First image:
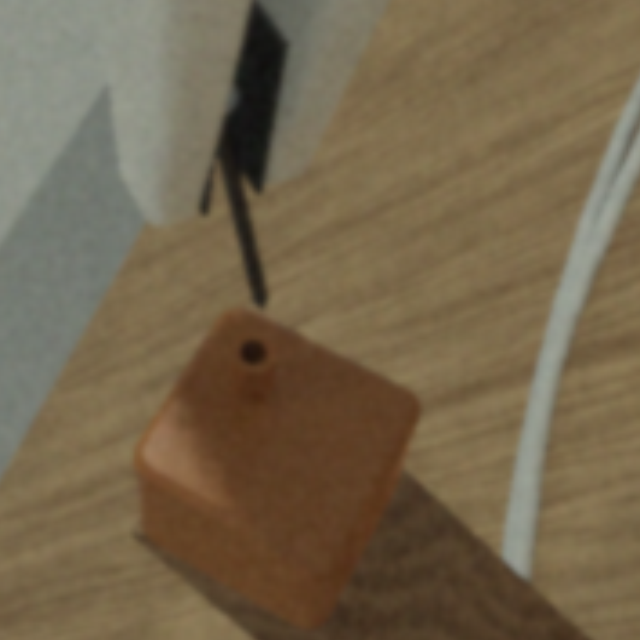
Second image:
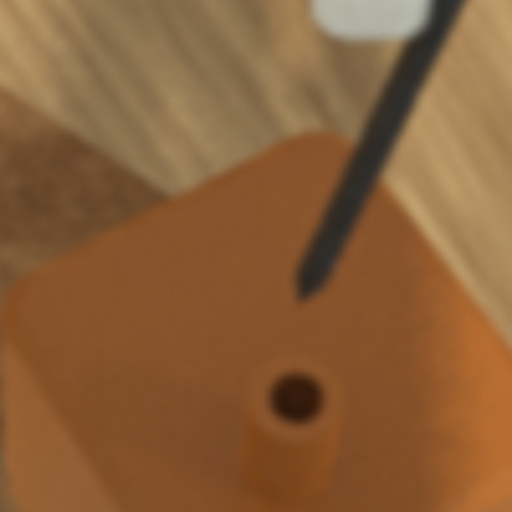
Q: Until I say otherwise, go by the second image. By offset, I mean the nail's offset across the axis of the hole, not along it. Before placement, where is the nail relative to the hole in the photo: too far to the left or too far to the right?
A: It's too far to the left.
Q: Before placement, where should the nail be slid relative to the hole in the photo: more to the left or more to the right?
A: It should be slid more to the right.
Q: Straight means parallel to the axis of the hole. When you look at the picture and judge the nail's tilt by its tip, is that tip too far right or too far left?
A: The tip is too far left.
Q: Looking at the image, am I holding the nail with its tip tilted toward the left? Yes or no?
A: Yes
